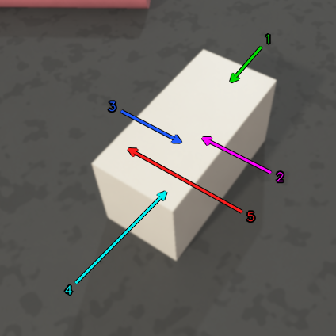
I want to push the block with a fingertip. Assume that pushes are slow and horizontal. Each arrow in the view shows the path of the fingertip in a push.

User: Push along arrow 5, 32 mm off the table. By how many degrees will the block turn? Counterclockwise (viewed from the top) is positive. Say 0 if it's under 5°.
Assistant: -43
